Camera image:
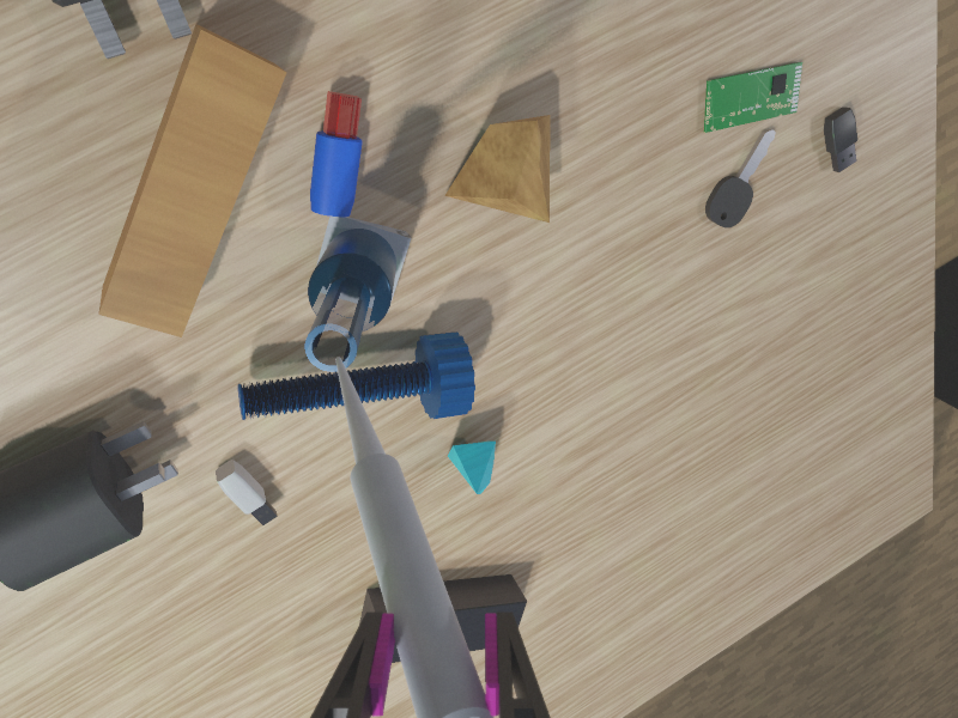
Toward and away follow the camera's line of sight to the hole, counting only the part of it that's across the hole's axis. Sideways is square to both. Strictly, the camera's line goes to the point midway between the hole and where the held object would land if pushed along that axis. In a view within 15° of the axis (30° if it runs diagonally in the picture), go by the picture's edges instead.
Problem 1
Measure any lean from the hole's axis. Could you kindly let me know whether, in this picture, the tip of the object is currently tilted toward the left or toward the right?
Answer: The tip is tilted toward the left.
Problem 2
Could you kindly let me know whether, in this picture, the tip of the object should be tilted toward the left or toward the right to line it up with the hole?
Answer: The tip should be tilted toward the right.
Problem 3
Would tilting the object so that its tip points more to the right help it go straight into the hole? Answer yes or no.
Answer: yes
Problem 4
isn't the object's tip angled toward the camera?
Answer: yes
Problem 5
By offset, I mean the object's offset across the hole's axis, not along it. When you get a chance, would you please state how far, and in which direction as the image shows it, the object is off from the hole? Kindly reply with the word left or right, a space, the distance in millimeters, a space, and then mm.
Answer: right 2.9 mm
